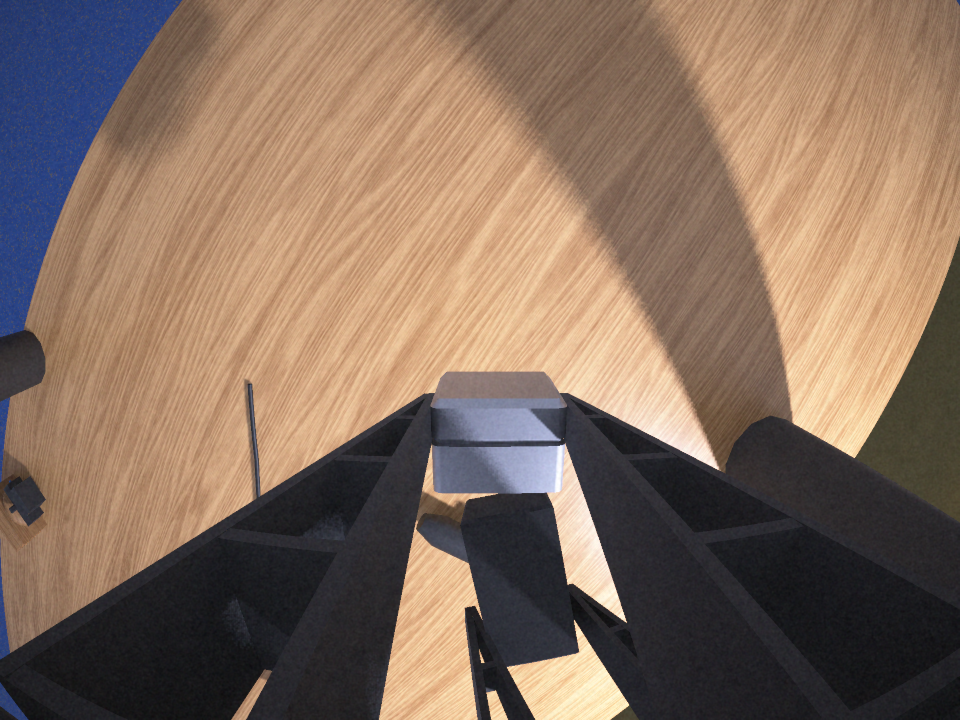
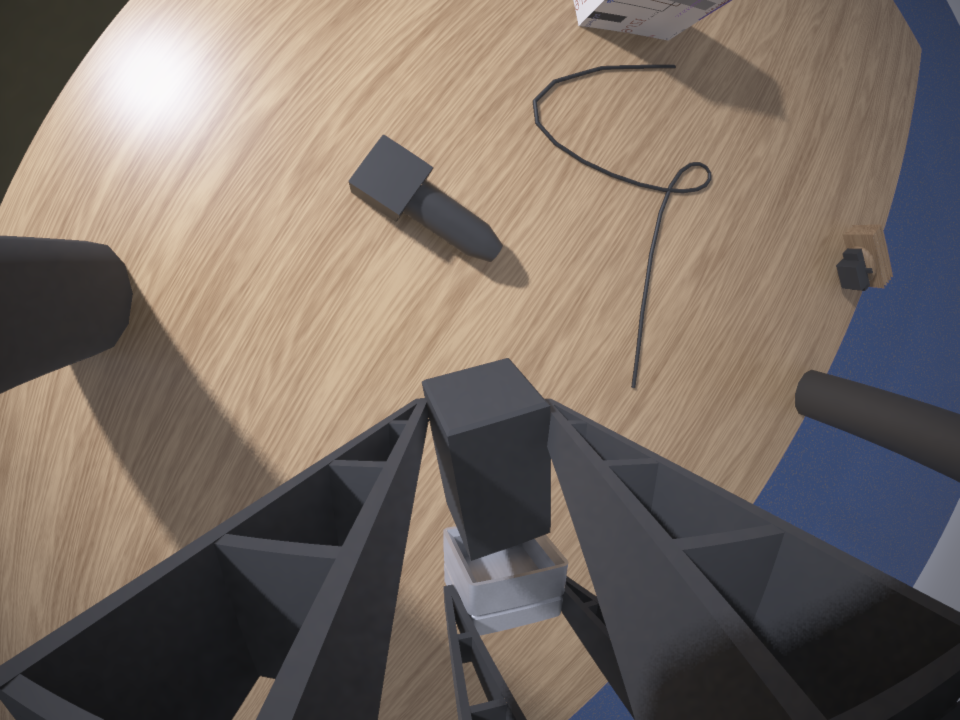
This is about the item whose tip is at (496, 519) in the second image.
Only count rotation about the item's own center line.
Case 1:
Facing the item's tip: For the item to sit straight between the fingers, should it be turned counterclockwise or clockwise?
Counterclockwise

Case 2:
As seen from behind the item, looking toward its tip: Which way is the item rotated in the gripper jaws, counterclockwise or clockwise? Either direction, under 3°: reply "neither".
Counterclockwise

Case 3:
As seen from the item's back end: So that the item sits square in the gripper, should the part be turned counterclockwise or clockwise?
Clockwise

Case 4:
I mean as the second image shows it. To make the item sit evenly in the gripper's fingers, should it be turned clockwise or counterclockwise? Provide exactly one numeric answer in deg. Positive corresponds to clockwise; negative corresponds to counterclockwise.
18
